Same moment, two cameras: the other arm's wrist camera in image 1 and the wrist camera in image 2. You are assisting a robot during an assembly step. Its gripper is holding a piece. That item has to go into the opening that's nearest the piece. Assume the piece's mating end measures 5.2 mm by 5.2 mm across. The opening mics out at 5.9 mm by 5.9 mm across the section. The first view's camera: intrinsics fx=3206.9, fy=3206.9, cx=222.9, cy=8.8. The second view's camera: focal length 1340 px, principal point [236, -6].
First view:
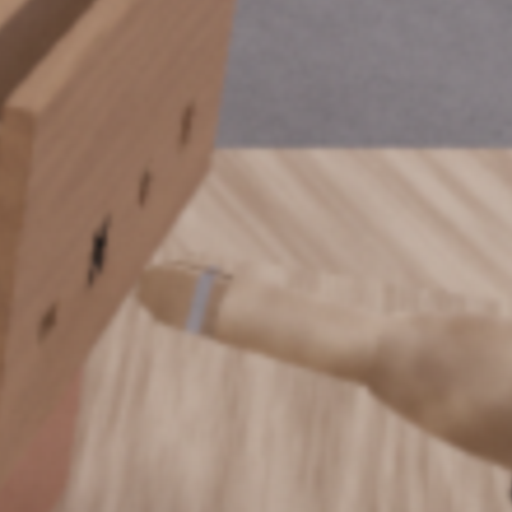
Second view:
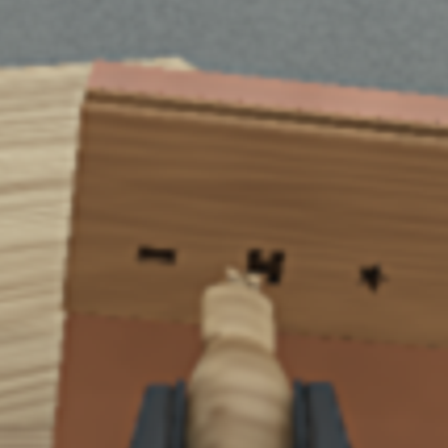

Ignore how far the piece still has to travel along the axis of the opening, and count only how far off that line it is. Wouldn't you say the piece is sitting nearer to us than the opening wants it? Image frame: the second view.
Yes
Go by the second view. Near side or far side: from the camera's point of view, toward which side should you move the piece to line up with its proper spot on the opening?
Far side
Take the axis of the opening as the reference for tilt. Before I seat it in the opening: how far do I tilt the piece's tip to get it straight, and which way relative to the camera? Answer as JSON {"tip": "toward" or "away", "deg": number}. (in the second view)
{"tip": "away", "deg": 4}
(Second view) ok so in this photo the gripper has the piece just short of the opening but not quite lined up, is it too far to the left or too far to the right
too far to the left
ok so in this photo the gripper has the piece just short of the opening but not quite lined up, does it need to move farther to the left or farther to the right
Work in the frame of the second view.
farther to the right
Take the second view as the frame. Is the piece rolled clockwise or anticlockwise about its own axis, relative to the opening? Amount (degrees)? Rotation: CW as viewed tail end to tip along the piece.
Unclear from this view: somewhere between 36 degrees clockwise and 5 degrees clockwise. I'd look again from closer, or from another side.
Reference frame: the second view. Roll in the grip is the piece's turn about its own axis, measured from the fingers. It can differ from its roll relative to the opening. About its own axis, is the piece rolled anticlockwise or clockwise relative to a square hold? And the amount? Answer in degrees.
Unclear from this view: probably between 29 degrees clockwise and 2 degrees anticlockwise. I'd look again from closer, or from another side.
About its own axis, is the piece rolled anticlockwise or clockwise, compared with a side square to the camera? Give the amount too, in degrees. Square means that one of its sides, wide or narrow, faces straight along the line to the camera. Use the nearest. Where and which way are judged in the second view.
Can't tell exactly from this view: probably between 23 degrees clockwise and 11 degrees anticlockwise. I'd look again from closer, or from another side.
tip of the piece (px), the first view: [141, 281]
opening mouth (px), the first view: [98, 251]
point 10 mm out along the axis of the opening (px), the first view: [206, 274]
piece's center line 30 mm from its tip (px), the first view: [468, 379]
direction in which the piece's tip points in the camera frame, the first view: [-0.95, -0.27, 0.14]
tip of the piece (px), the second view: [237, 277]
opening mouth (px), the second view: [264, 266]
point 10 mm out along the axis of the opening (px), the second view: [266, 293]
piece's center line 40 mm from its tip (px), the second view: [239, 429]
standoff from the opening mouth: 5.1 mm
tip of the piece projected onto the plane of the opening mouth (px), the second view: [237, 264]
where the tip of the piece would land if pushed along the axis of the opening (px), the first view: [86, 269]
